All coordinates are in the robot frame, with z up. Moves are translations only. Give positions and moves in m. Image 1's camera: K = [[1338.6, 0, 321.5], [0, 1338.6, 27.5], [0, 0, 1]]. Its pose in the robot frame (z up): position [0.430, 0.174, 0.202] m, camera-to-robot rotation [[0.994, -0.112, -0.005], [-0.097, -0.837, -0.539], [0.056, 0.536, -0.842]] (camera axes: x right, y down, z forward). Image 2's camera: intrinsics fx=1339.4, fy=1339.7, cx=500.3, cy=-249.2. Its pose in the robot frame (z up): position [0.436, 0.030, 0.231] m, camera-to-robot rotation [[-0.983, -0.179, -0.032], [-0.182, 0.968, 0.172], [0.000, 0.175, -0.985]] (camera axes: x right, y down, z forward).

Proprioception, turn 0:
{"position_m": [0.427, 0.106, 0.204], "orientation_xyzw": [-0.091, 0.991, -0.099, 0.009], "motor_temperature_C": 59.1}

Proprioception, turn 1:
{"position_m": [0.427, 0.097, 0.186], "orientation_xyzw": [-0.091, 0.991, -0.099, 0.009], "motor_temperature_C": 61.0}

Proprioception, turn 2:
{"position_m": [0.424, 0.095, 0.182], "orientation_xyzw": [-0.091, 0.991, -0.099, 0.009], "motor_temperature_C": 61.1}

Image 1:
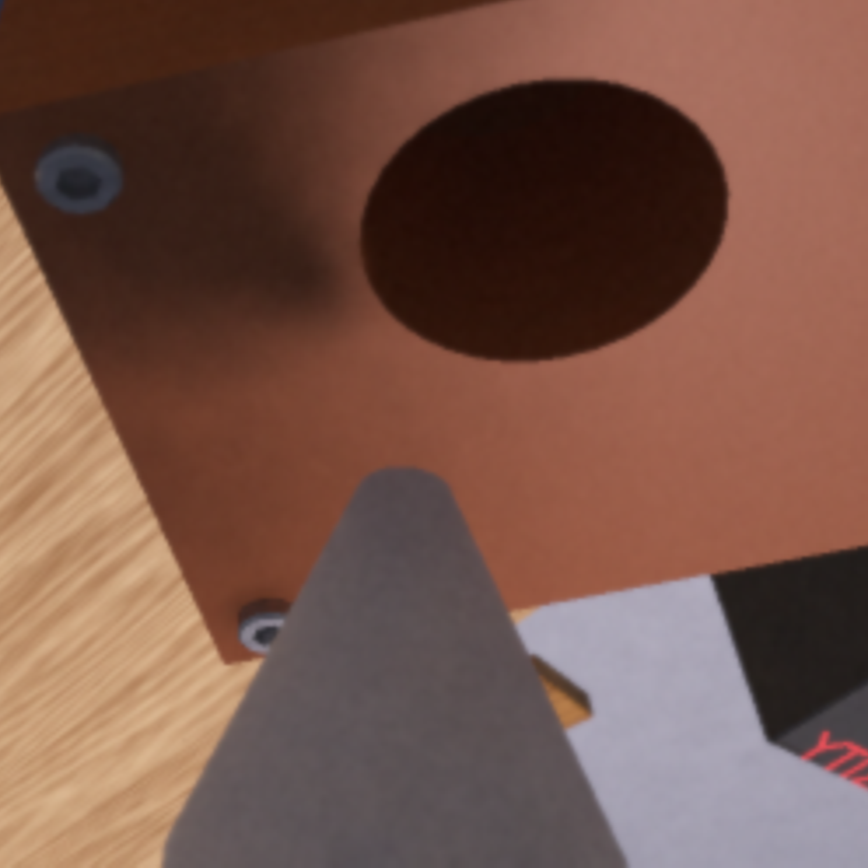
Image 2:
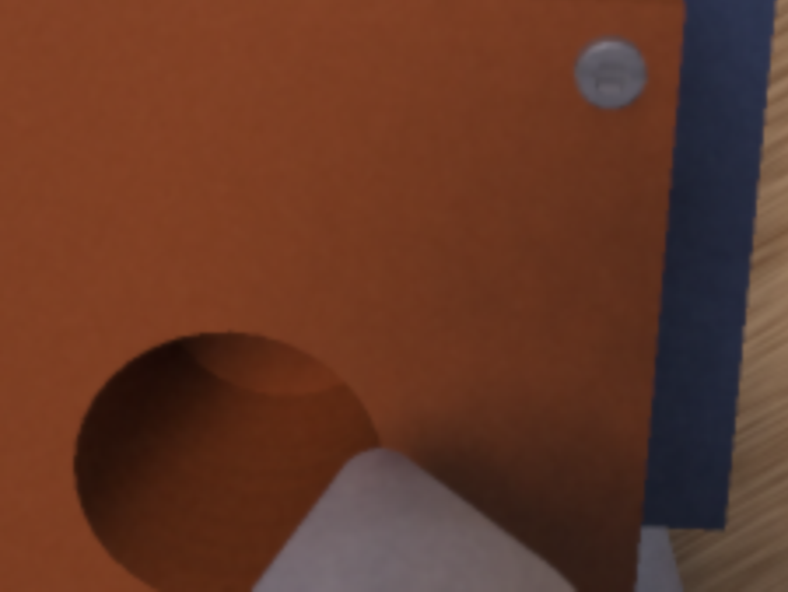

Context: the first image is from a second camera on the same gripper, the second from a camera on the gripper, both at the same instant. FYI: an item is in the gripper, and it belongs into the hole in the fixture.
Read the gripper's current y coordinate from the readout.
0.095
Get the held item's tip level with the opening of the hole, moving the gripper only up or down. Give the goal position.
[0.424, 0.095, 0.170]
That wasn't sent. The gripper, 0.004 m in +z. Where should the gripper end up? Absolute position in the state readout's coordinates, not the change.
[0.424, 0.095, 0.186]
